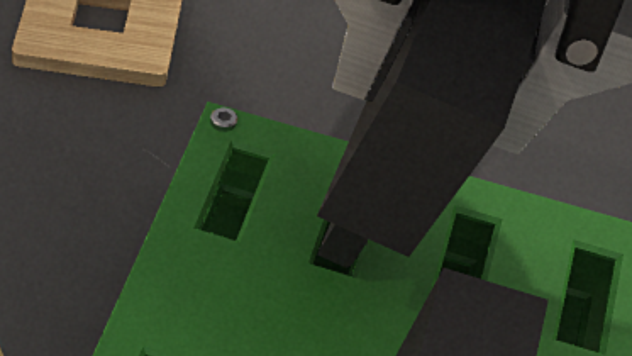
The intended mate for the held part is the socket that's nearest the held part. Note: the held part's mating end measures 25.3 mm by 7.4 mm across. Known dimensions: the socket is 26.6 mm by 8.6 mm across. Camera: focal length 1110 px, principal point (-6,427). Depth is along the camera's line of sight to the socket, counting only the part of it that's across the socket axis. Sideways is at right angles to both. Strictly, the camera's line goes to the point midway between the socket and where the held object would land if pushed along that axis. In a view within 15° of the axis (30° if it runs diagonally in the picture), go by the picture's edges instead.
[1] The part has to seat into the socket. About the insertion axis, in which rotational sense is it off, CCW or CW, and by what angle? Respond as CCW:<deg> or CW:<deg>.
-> CW:2.7
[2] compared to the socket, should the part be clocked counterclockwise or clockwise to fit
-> counterclockwise
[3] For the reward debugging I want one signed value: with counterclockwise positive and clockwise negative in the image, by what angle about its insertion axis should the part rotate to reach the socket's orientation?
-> 2.7°
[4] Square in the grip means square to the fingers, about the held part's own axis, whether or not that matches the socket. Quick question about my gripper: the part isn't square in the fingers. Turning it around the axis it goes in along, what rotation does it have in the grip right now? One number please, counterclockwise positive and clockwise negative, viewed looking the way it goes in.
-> -2.8°
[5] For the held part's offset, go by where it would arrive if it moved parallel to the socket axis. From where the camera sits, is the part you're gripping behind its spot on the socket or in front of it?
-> In front
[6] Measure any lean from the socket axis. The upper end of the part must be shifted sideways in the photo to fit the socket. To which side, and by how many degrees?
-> Left, 7.7°
